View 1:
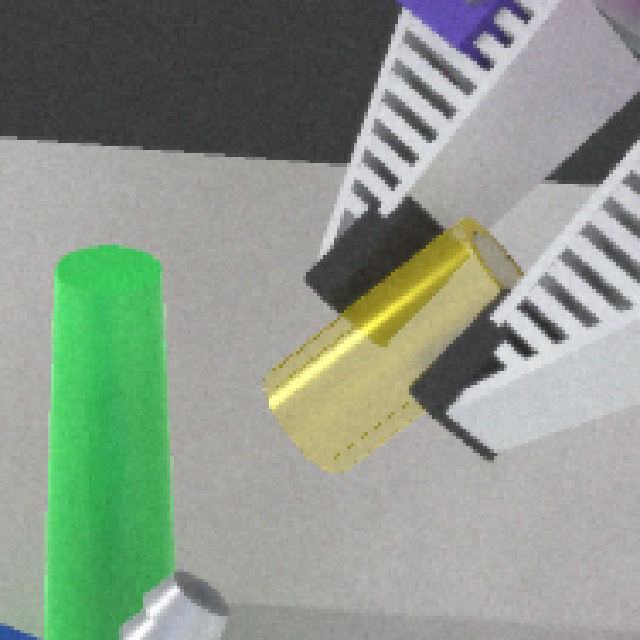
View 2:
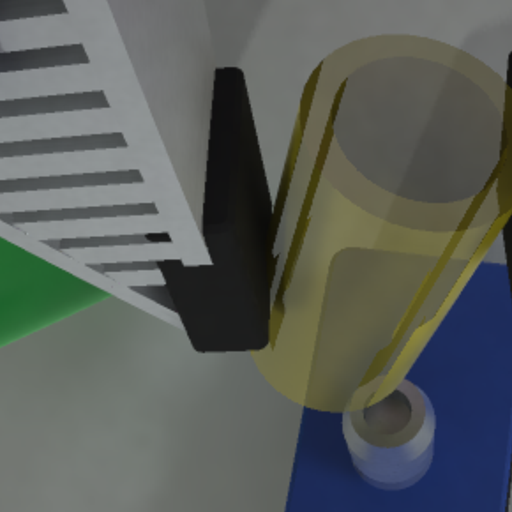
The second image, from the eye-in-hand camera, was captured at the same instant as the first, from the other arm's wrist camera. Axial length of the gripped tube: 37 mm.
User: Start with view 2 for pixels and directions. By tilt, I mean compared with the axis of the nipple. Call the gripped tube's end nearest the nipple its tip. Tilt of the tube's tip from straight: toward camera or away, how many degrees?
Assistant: Toward, 2.6°

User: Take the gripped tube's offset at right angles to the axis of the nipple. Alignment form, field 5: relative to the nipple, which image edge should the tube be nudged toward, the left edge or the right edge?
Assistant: Right edge

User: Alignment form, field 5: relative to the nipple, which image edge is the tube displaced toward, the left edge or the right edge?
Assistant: Left edge

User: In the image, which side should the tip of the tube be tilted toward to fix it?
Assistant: Right

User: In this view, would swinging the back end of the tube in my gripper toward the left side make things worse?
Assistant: No
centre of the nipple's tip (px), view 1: [201, 593]
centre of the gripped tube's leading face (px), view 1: [304, 423]
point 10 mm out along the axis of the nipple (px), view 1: [240, 542]
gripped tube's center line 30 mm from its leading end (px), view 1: [463, 300]
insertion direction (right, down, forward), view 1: [-0.57, 0.77, 0.28]
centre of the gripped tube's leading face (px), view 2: [331, 332]
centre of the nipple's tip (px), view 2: [387, 411]
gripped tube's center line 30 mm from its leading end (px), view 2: [398, 178]
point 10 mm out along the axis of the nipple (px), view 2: [385, 390]
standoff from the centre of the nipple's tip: 29.3 mm
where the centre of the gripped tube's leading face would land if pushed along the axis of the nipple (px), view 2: [349, 404]
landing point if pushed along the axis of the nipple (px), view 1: [191, 573]

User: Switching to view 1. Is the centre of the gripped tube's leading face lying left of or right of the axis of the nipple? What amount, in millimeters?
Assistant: left, 2.9 mm
